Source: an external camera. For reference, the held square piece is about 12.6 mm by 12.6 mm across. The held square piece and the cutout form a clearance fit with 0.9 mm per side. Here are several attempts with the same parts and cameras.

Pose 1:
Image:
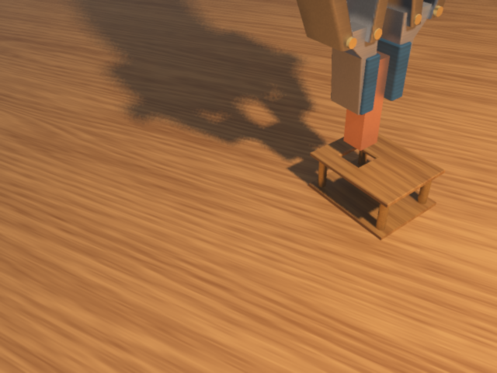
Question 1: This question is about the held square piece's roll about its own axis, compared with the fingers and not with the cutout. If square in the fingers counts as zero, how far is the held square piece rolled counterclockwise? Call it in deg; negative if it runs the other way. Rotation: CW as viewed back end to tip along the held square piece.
0
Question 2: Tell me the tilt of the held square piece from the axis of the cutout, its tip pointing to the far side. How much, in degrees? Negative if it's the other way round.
0
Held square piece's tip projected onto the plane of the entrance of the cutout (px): (358, 155)

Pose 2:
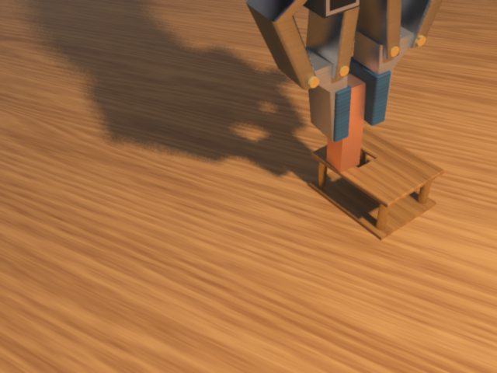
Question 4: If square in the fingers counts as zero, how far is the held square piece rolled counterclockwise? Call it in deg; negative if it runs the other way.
+1
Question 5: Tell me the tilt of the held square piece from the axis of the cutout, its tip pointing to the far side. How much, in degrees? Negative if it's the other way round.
+1
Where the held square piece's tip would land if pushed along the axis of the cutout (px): (342, 163)

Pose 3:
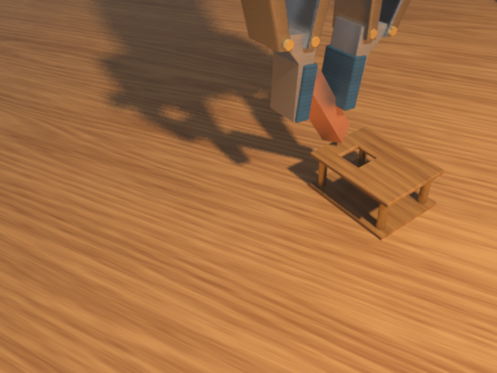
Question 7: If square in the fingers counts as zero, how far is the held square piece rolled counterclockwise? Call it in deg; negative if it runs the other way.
+22
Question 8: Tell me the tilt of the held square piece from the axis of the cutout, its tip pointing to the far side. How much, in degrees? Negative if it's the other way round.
+25
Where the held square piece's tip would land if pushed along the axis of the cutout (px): (335, 141)

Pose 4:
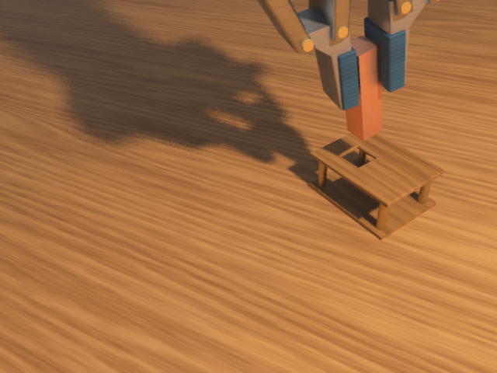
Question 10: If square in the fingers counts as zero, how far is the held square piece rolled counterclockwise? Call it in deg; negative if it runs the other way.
+13
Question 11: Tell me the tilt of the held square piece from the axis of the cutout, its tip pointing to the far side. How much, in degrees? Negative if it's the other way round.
+9
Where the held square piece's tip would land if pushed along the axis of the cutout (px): (360, 162)

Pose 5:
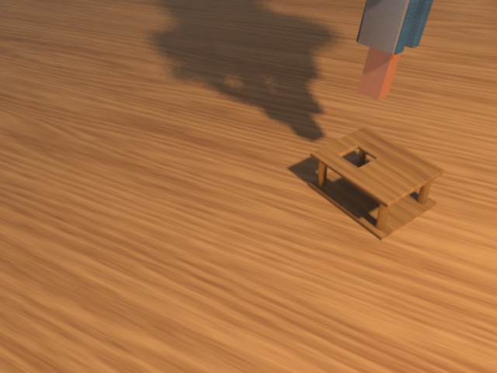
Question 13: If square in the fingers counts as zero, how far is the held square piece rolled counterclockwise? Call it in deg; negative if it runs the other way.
0
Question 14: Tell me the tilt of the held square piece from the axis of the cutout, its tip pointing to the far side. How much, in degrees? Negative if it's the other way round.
-9
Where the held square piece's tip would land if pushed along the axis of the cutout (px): (366, 141)

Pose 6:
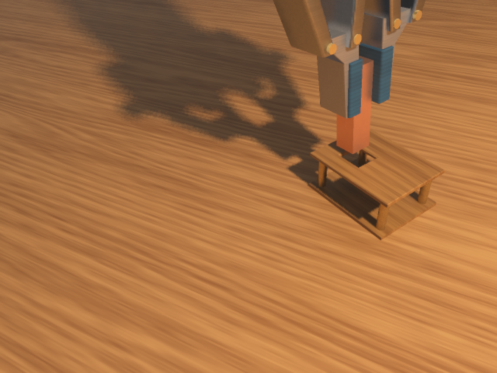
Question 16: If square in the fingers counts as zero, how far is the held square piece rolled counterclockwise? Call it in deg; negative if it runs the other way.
0
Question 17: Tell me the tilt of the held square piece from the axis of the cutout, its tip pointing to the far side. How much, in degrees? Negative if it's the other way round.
-2
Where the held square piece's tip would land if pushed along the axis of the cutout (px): (351, 151)

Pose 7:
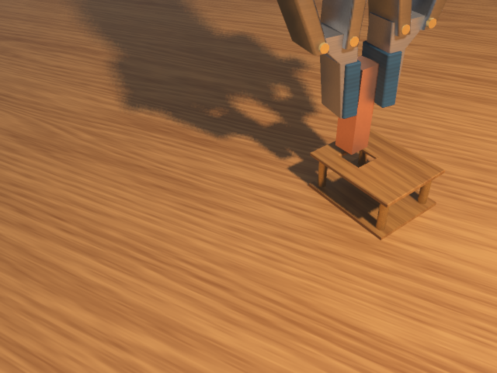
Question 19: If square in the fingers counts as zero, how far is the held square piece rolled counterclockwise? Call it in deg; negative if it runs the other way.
+13
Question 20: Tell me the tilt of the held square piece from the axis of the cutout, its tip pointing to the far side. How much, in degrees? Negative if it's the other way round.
-1
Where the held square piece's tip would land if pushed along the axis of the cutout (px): (350, 150)

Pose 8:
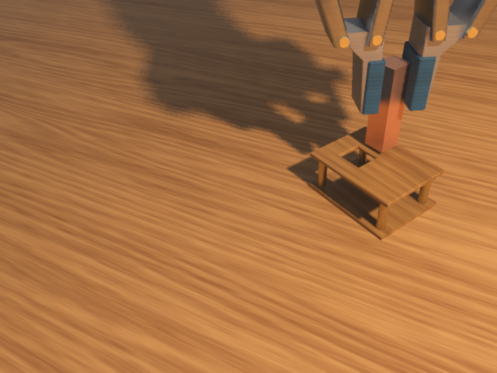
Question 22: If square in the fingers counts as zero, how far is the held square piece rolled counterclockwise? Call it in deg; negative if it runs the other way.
+31
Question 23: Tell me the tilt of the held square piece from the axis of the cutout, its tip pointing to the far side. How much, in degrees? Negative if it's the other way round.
0
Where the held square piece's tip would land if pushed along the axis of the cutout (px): (380, 146)
